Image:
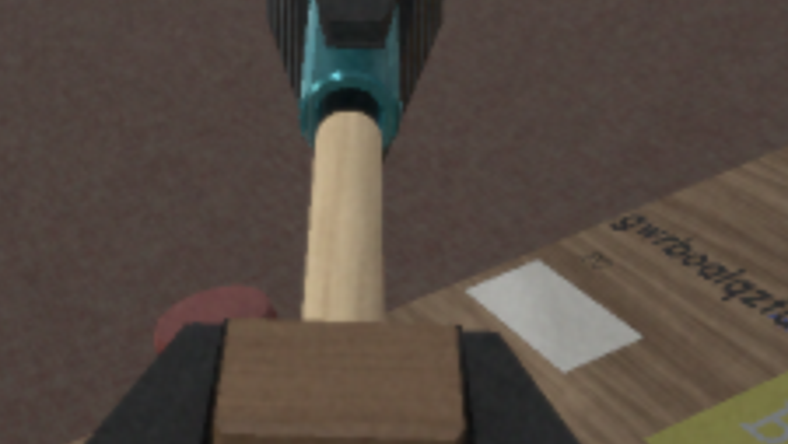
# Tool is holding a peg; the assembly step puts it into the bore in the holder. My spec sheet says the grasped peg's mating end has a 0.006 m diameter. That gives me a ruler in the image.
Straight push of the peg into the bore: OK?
Yes. It's lined up and straight, so slide it straight in.
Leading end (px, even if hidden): (349, 136)
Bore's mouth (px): (349, 119)
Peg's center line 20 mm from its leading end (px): (345, 253)
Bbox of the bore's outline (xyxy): [316, 89, 382, 149]
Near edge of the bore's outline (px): (350, 89)
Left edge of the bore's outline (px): (316, 118)
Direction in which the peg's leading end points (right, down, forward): [0.00, -0.31, 0.95]
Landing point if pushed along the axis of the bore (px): (349, 119)
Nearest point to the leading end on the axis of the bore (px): (349, 136)
